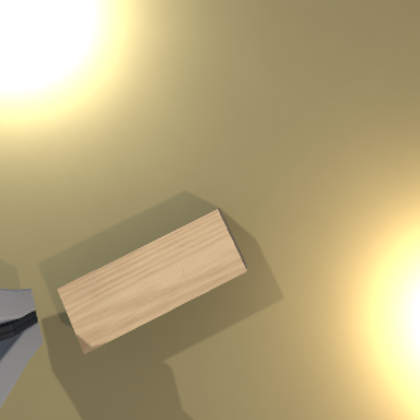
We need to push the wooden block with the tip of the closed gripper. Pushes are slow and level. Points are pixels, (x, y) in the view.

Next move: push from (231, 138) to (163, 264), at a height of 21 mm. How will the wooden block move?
It slides, and turns clockwise by about 25° (seen from above).
